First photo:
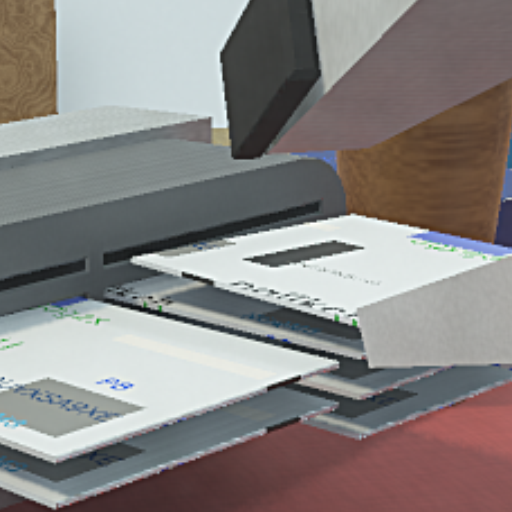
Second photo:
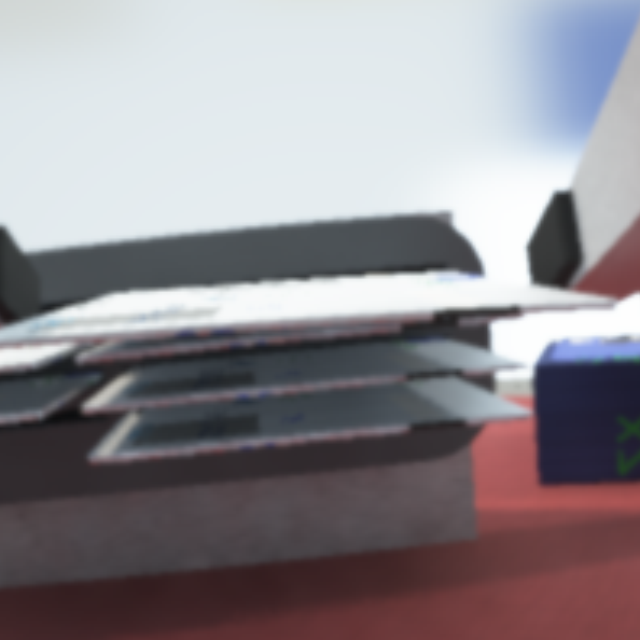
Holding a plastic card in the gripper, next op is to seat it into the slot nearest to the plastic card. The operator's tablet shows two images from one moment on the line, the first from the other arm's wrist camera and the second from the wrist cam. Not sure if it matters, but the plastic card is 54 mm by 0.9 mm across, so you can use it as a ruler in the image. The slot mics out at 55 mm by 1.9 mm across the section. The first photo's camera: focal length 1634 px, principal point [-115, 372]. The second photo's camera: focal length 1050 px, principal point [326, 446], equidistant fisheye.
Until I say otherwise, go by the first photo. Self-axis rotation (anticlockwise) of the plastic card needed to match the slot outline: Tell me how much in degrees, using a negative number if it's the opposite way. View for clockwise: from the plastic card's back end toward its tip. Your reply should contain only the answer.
+2
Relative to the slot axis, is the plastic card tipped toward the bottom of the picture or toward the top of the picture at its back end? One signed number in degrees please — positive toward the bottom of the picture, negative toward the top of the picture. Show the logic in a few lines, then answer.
Tip at [247, 237]
30 mm back along its center line: [388, 271]
If it were straight, that would be at [393, 264]
The difference has a component of 8.1 px toward the bottom of the picture
At about 6.38 px/mm, that's 8.1 / 6.38 = 1.3 mm
Its back end leans asin(1.3 / 30) = 2° that way, so its tip points toward the top of the picture
=> +2
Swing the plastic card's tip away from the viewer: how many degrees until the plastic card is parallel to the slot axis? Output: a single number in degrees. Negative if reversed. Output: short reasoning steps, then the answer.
Tip at [247, 237]
30 mm back along its center line: [388, 271]
If it were straight, that would be at [393, 264]
The difference has a component of 3.2 px toward the viewer
At about 3.79 px/mm, that's 3.2 / 3.79 = 0.8 mm
Its back end leans asin(0.8 / 30) = 2° that way, so its tip points away from the viewer
=> -2
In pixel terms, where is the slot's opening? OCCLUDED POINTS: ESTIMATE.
[219, 232]
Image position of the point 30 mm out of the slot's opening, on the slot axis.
[360, 258]
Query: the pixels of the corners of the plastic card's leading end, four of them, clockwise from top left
[137, 255], [347, 215], [347, 220], [137, 261]
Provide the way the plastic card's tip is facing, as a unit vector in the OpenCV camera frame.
[-0.57, -0.25, 0.79]
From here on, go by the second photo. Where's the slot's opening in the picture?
[282, 285]
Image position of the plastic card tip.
[283, 284]
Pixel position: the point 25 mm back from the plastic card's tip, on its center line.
[284, 291]
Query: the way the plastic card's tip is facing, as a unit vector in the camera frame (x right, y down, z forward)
[-0.04, -0.19, 0.98]
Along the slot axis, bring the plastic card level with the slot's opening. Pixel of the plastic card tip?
[282, 284]
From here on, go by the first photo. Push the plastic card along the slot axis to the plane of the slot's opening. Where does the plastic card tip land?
[219, 231]
